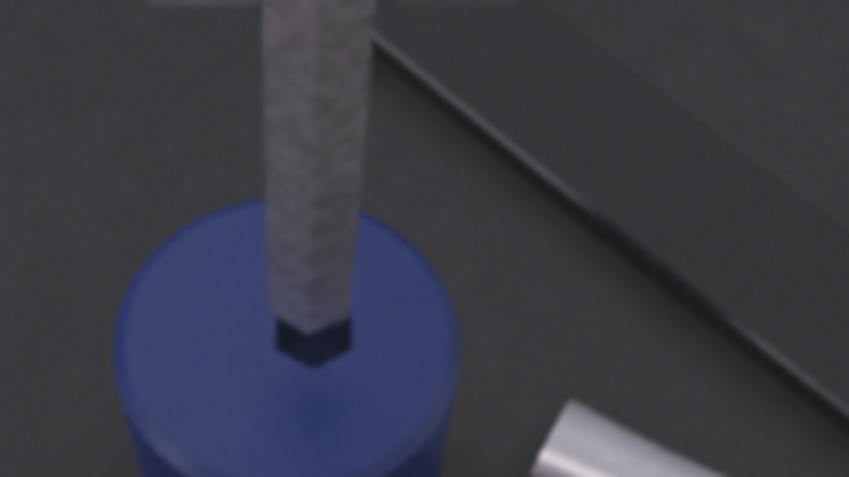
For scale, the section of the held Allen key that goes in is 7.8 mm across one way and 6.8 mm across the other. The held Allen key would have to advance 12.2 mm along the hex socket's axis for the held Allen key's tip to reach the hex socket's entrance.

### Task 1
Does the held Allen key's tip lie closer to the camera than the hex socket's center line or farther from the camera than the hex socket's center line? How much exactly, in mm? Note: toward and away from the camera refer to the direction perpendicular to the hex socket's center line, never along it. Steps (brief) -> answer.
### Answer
Leading end at x=310, y=295, hex socket at x=313, y=330
Gap along the axis ≈ 12.2 mm
Pushed straight in, it lands at x=311, y=357
Its miss has a component of 27.1 px closer to the camera
Scale that way ≈ 9.67 px/mm
Offset = 27.1 / 9.67 = 2.8 mm
=> closer, 2.8 mm
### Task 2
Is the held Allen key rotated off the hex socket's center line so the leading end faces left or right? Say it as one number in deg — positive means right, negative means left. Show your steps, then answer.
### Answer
Leading end at x=310, y=295
30 mm back along its center line: x=316, y=99
If it were straight, that would be at x=309, y=88
The difference has a component of 7.6 px right
At about 14.7 px/mm, that's 7.6 / 14.7 = 0.5 mm
Its upper end leans asin(0.5 / 30) = 1° that way, so its leading end points left
=> -1
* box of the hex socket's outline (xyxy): [275, 294, 352, 367]
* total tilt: 2°
